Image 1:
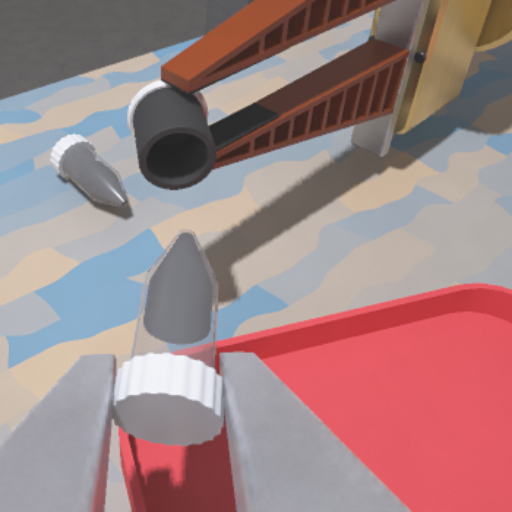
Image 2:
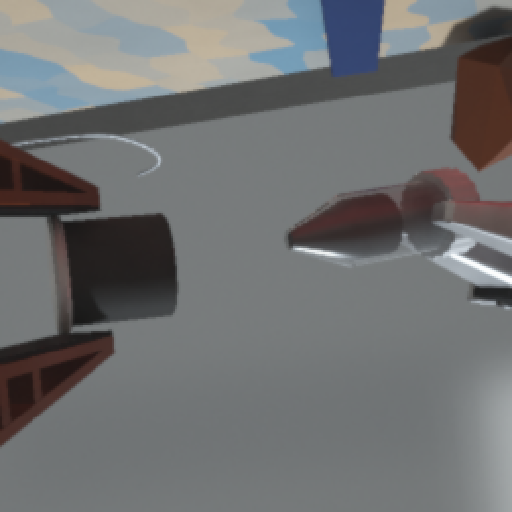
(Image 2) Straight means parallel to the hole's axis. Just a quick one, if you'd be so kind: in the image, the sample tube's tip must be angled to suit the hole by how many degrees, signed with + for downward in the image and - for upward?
-4.3°

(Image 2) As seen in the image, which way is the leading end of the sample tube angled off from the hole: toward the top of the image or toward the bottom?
bottom

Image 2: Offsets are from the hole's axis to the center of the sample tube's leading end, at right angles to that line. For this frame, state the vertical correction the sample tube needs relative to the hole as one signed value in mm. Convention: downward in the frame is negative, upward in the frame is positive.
-2.6 mm

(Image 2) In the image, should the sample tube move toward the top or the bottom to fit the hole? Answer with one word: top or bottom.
bottom

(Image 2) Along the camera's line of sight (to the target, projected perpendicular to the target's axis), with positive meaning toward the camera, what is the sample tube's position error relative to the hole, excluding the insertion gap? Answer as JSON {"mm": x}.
{"mm": -1.6}

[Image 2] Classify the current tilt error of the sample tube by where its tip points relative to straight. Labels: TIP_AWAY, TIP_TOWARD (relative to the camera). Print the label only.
TIP_TOWARD

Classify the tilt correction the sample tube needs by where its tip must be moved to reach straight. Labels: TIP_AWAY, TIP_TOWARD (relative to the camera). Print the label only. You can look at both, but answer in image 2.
TIP_AWAY
